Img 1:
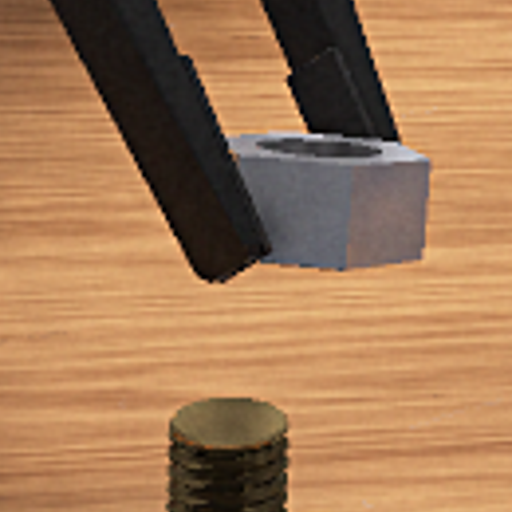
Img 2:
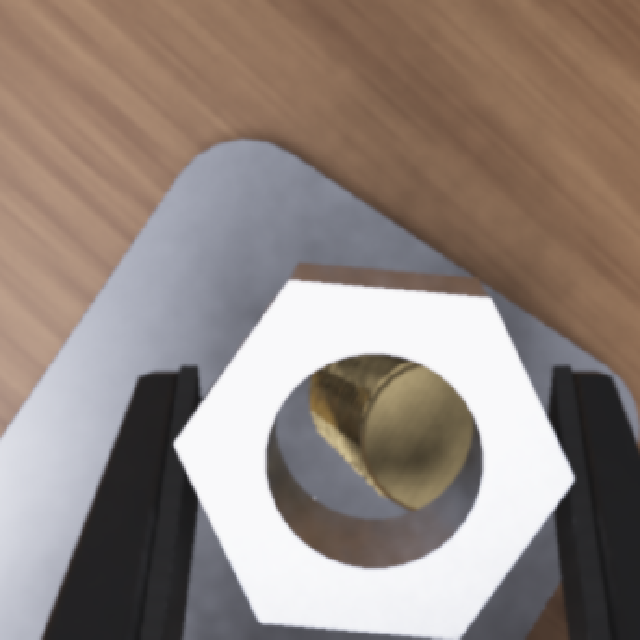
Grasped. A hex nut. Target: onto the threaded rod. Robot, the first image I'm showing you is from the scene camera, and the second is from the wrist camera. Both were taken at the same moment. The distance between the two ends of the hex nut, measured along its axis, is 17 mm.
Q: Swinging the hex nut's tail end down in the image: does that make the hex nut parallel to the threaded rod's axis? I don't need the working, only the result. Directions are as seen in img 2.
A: No
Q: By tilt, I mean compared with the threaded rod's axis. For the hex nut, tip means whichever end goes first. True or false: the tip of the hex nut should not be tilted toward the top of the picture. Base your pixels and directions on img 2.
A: True
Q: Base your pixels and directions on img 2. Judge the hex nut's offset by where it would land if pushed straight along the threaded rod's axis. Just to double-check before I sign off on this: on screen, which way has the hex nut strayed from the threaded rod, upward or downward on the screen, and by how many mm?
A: Upward, 5.7 mm
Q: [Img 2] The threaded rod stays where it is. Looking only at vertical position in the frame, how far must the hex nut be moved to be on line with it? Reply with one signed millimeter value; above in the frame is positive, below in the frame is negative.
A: -5.7 mm
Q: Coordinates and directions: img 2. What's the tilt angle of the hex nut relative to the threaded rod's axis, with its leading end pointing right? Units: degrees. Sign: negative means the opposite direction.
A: 10
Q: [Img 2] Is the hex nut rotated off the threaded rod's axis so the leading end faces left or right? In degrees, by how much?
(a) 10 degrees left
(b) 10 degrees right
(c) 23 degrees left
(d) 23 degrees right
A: b
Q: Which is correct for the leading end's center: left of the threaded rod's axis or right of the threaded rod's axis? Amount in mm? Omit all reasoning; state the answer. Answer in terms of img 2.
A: 12.7 mm left
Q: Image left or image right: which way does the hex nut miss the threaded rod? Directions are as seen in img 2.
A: Image left
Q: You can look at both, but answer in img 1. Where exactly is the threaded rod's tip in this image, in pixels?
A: (229, 419)
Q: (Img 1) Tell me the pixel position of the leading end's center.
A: (311, 250)
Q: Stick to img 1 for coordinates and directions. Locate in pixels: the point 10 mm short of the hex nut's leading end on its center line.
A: (316, 190)
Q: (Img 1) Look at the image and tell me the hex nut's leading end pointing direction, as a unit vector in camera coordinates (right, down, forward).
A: [-0.09, 0.99, 0.09]
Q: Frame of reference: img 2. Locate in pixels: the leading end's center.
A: (374, 422)
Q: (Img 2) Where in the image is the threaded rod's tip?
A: (437, 437)
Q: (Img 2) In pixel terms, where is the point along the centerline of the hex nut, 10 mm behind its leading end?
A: (374, 444)
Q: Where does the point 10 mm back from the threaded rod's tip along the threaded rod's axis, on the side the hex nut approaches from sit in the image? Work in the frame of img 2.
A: (456, 449)
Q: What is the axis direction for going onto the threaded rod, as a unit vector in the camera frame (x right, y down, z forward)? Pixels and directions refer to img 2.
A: [-0.17, 0.02, 0.98]
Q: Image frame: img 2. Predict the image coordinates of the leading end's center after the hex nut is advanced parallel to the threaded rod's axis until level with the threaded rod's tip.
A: (336, 393)
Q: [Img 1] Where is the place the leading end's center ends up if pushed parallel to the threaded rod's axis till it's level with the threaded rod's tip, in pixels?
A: (306, 404)
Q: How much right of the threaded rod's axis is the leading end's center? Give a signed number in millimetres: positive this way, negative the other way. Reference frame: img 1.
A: 12.5
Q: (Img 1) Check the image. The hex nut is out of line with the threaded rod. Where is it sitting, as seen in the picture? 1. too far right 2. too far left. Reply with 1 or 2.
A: 1
